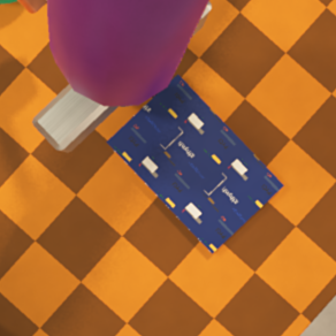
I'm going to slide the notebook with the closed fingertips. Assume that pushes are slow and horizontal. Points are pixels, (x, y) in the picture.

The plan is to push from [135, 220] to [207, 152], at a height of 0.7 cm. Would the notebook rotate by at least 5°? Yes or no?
No
